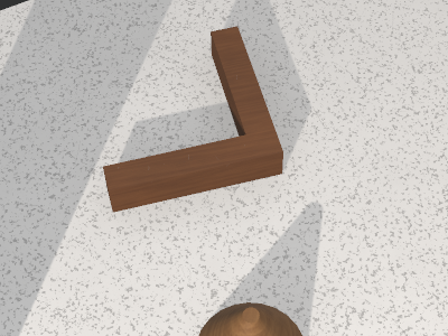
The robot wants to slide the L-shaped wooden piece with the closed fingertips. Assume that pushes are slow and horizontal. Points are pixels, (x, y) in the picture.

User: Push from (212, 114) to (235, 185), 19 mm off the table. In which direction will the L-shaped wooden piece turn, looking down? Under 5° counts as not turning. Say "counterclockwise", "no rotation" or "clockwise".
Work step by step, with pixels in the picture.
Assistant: In the picture, it goes mostly down.
The center of mass is at (216, 133). Projected to the push's height, it's at (216, 128).
The push's line passes through the center of mass.
Pushing down, through the center of mass, slides it with almost no turn.
Answer: no rotation
